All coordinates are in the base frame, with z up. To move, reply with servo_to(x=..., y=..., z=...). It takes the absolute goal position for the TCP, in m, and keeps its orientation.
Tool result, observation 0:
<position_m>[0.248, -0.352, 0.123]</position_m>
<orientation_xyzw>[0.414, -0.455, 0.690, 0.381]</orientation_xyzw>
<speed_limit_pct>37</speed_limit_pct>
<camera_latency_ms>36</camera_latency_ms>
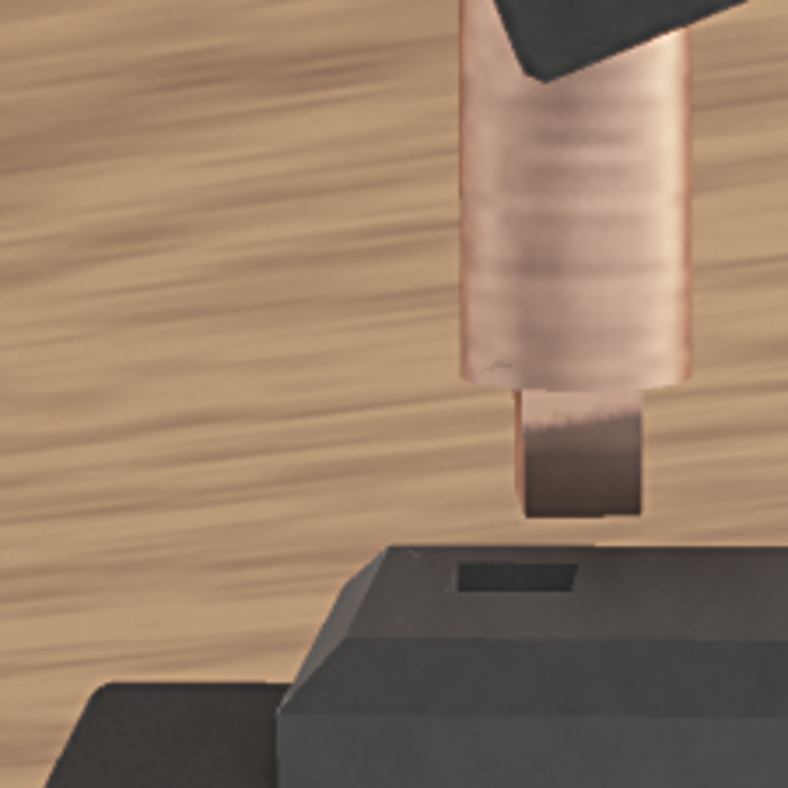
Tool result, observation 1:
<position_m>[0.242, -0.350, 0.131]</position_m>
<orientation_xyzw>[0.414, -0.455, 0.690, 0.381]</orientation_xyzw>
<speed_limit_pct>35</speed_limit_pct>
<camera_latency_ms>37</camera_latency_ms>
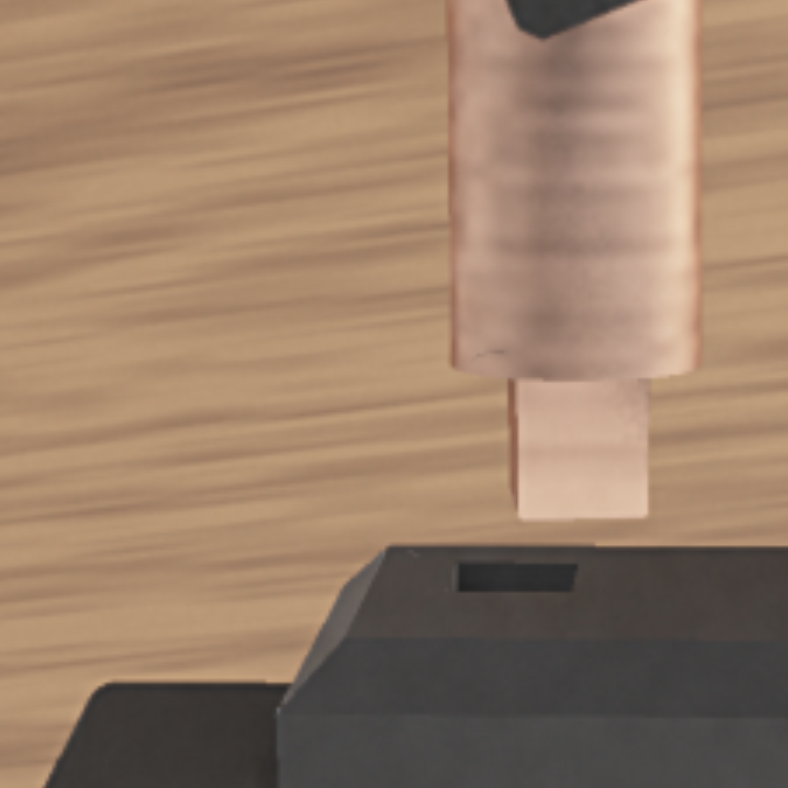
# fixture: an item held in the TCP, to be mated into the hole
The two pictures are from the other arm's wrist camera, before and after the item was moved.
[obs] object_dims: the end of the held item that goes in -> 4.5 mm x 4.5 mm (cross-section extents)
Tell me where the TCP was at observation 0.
[0.248, -0.352, 0.123]
